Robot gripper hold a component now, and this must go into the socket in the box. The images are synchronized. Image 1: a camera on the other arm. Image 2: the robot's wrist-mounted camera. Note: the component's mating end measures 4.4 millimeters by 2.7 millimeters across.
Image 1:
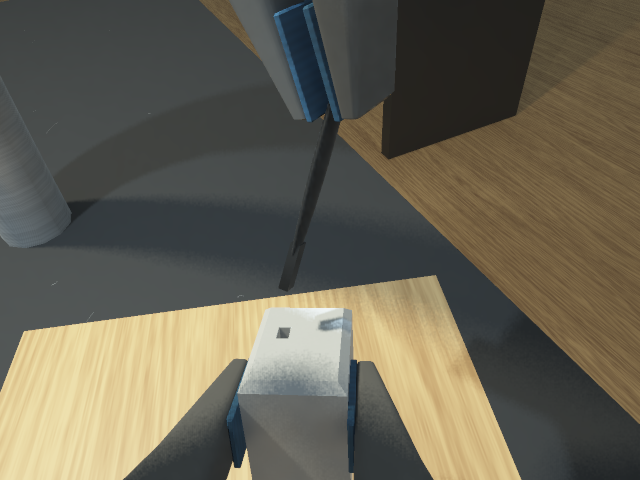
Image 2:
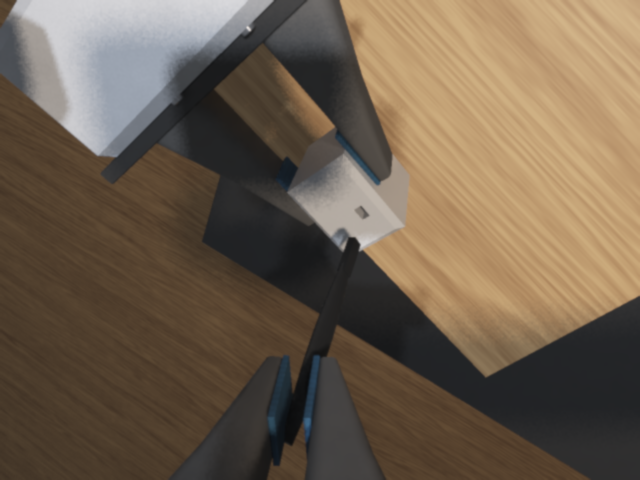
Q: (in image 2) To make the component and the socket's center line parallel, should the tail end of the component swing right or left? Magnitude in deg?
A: Right, 5 degrees
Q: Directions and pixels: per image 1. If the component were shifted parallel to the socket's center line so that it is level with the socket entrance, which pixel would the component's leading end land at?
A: (290, 330)
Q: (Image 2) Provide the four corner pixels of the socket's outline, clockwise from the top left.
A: (353, 210), (361, 205), (369, 215), (362, 220)
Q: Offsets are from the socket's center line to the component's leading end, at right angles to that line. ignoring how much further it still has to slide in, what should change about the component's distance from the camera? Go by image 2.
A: make it closer
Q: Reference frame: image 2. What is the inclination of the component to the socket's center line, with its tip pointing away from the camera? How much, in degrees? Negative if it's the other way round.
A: -19
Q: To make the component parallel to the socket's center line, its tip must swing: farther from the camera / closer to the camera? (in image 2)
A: Farther
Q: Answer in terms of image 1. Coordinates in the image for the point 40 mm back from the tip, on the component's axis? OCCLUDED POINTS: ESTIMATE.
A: (327, 139)
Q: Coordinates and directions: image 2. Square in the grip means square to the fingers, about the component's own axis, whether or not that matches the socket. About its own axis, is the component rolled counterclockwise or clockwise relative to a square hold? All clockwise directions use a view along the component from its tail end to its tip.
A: Counterclockwise
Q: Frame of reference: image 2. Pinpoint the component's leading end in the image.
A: (354, 240)
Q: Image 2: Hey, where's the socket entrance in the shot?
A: (361, 213)
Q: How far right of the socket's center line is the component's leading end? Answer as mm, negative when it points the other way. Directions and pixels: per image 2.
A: -0.3
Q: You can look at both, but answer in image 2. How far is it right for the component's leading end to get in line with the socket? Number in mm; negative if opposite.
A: +0.3
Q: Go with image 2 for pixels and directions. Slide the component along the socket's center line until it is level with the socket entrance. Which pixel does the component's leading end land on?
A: (359, 217)
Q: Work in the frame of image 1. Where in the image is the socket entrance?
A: (283, 332)
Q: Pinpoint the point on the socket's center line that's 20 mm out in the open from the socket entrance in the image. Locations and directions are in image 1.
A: (276, 269)
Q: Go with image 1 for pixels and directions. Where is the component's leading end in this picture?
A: (285, 287)
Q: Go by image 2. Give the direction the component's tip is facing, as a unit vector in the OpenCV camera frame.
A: [0.31, -0.80, 0.52]
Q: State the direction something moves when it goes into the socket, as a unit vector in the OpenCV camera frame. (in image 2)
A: [0.19, -0.60, 0.78]
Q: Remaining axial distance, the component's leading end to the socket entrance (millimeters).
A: 13.8 mm
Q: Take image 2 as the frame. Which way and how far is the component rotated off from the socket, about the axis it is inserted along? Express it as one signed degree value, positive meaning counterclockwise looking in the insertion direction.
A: -15°
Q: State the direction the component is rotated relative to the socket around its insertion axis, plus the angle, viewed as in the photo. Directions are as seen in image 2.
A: clockwise, 15°
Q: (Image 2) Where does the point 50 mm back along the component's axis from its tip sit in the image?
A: (306, 385)
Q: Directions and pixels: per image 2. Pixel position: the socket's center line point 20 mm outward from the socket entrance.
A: (354, 247)
